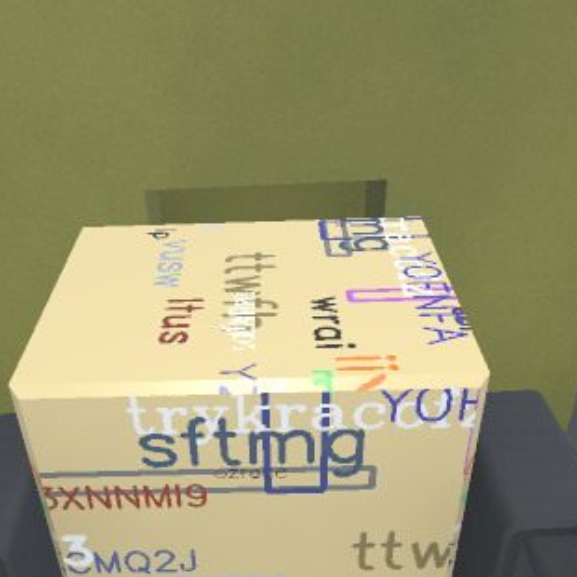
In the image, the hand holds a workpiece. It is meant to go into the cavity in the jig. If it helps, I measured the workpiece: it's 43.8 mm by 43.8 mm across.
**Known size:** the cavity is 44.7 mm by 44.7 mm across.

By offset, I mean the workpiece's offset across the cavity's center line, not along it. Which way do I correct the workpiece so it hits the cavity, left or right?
right
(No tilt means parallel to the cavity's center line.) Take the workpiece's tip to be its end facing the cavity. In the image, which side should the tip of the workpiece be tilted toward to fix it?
Left
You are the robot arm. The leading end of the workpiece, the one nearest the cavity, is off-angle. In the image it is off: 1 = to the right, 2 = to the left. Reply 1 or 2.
1
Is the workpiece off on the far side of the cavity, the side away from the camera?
No
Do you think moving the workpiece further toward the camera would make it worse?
Yes
